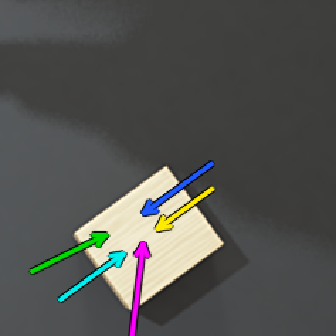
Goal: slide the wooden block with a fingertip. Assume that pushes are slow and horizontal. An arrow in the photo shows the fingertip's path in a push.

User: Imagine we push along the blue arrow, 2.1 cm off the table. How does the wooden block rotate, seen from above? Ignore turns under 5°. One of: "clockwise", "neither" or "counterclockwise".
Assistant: counterclockwise
